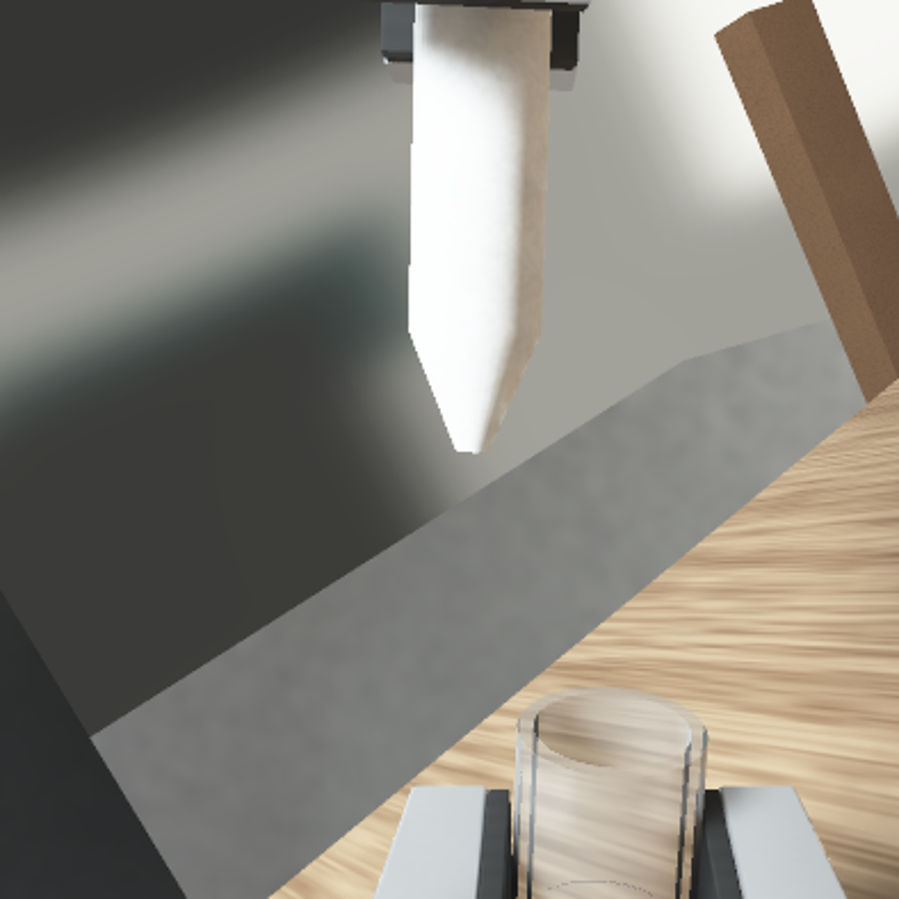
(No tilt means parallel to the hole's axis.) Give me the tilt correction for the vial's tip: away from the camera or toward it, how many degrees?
Away from the camera, 5°

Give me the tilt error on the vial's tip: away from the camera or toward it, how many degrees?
Toward the camera, 5°

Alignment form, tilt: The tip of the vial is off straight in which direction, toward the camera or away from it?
The tip is off straight by 5° toward the camera.

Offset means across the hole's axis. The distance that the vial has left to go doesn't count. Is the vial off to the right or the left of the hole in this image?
The left

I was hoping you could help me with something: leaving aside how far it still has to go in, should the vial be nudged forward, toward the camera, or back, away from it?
back

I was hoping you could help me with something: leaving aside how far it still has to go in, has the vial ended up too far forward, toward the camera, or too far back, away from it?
forward
